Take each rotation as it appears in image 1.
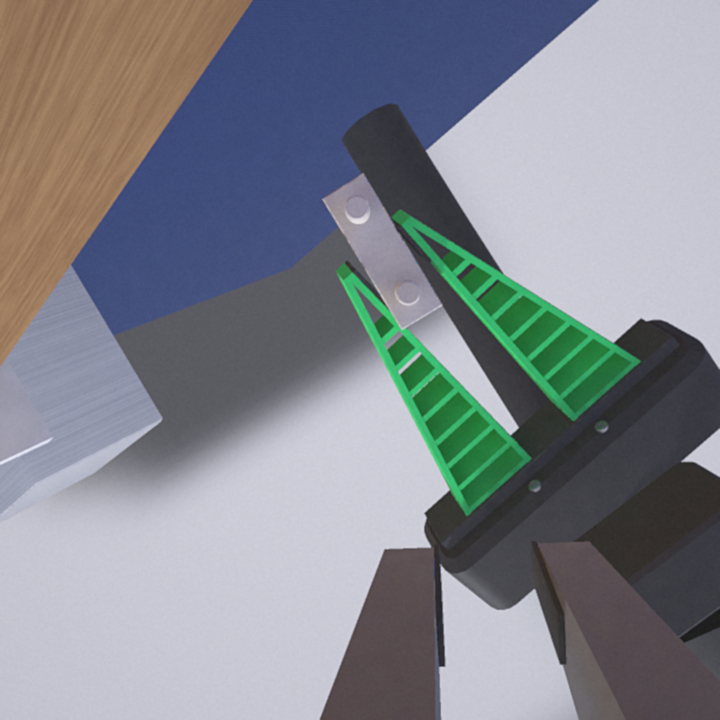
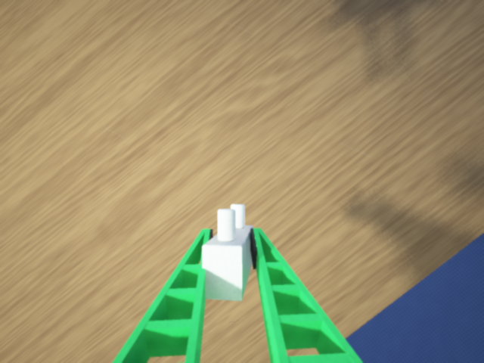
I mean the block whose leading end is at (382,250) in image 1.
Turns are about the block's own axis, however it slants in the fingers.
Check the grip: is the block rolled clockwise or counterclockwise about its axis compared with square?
Clockwise
